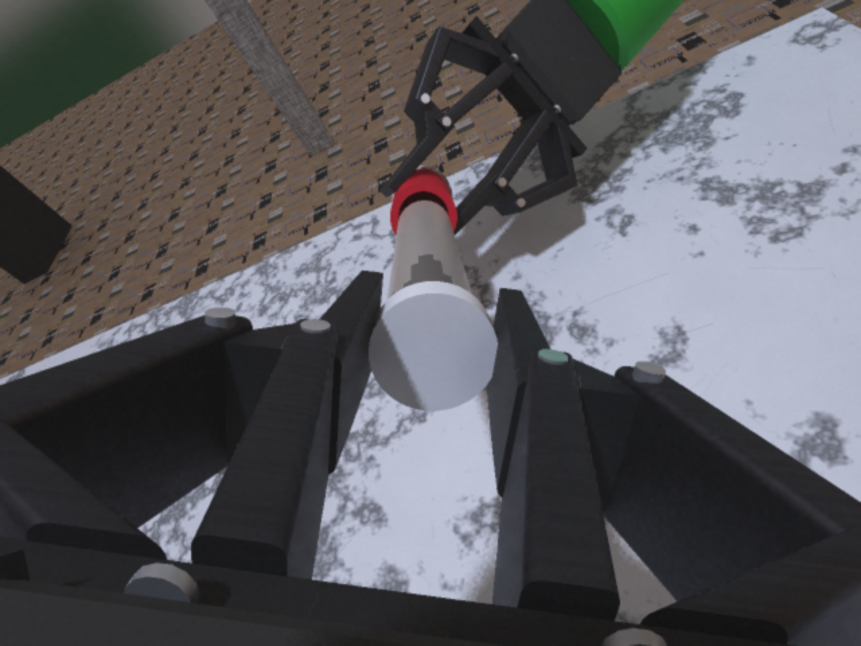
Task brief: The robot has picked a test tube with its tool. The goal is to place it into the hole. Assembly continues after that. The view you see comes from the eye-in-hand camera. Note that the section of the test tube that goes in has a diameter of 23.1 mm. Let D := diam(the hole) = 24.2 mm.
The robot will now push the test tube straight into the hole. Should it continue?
Yes. It's lined up and straight, so slide it straight in.
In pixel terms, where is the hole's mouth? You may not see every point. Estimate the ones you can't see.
(423, 217)
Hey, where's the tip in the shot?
(424, 227)
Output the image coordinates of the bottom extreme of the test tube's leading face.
(424, 250)
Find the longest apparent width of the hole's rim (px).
51
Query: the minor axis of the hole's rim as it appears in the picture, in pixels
51
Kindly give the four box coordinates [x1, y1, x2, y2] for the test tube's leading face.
[400, 203, 447, 250]
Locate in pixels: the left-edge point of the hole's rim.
(398, 217)
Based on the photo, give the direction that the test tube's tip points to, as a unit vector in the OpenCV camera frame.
[-0.02, -0.39, 0.92]
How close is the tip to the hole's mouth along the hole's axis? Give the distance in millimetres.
Hard to tell from nearly end-on: about 7 to 34 mm. A look from the side would help.
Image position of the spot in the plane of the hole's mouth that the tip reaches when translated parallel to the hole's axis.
(423, 217)
